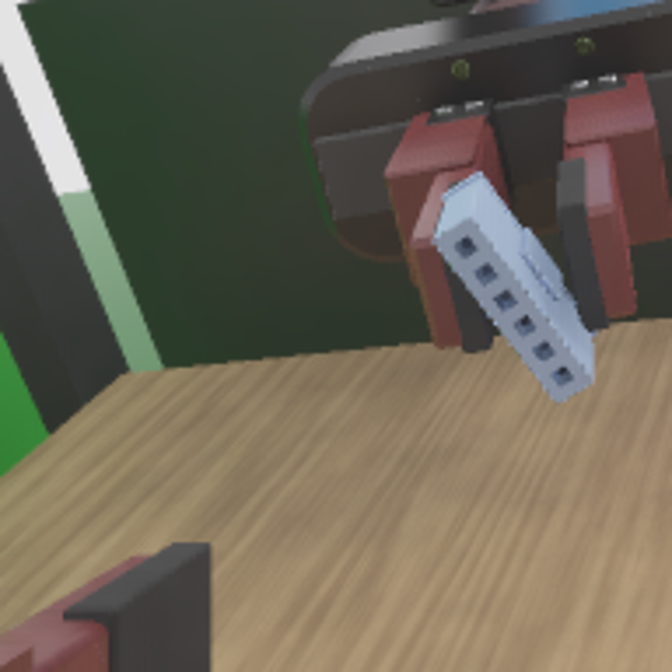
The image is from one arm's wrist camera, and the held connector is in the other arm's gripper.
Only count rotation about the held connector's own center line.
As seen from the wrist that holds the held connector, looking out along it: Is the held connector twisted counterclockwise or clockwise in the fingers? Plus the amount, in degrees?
Clockwise, 23°
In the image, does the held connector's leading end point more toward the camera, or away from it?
Toward
